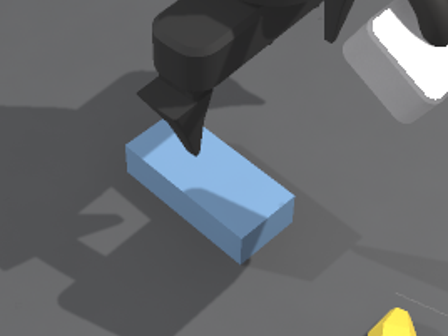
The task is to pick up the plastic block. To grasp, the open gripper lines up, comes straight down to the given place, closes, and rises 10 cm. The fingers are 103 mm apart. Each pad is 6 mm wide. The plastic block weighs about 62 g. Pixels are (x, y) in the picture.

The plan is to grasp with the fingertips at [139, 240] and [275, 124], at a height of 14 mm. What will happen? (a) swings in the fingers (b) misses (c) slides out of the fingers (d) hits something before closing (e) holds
e
